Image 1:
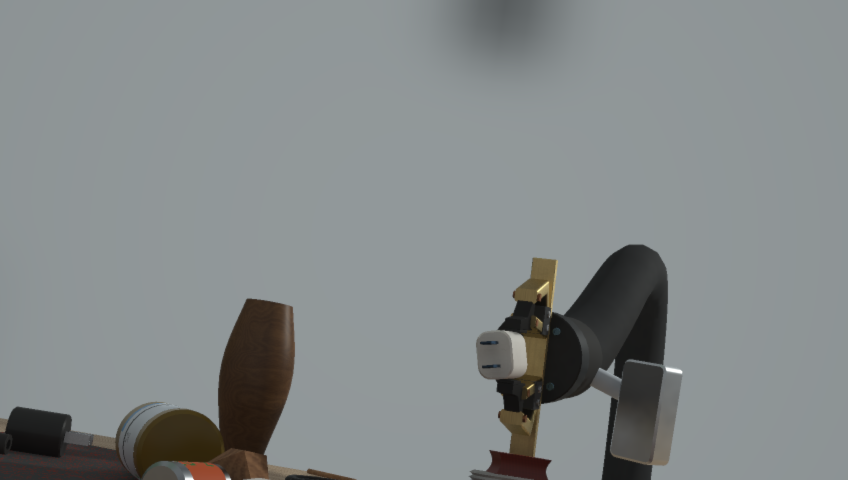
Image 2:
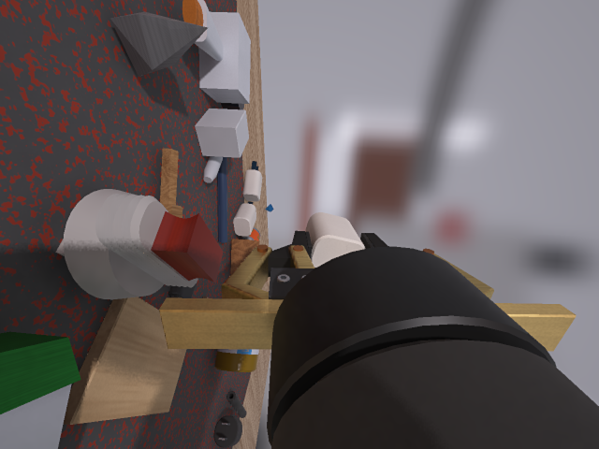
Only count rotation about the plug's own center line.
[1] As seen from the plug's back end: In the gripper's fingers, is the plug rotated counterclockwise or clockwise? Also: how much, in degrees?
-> 12 degrees clockwise
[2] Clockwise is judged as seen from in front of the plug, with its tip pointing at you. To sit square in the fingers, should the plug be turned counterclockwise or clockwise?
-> clockwise
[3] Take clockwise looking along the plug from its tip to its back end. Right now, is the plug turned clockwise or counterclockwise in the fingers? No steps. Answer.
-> counterclockwise
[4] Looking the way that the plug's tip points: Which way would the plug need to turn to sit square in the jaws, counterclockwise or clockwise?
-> counterclockwise
